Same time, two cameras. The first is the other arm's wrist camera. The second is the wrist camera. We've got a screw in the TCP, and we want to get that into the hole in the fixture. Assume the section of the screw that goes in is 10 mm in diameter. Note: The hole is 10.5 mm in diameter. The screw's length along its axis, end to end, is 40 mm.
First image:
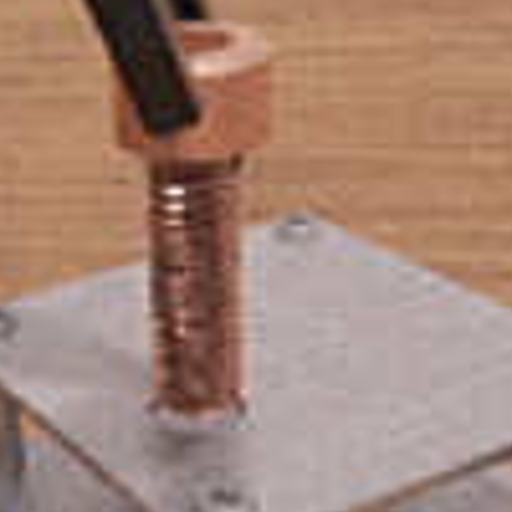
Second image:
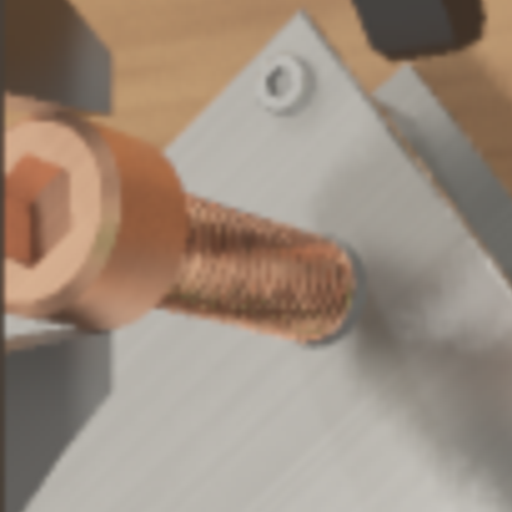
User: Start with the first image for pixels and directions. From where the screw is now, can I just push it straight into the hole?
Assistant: Yes. It's lined up and straight, so slide it straight in.
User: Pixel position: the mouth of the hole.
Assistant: (197, 407)
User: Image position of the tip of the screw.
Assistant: (197, 397)
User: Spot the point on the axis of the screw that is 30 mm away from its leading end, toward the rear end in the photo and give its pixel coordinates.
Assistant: (192, 136)
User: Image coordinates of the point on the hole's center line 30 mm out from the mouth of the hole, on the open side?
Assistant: (192, 148)
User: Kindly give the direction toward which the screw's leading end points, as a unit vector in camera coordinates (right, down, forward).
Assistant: [0.11, 0.89, 0.44]
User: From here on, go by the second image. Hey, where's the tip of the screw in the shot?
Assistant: (310, 288)
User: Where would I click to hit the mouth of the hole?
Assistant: (317, 291)
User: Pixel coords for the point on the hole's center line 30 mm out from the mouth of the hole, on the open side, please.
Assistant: (119, 236)
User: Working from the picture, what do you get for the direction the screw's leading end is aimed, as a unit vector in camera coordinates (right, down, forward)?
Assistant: [0.55, 0.17, 0.82]
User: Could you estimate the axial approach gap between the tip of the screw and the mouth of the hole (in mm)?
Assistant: 1 mm
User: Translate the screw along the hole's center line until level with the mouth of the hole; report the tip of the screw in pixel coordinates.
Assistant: (317, 290)
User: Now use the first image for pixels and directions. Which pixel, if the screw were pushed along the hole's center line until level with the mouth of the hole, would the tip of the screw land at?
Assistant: (197, 407)
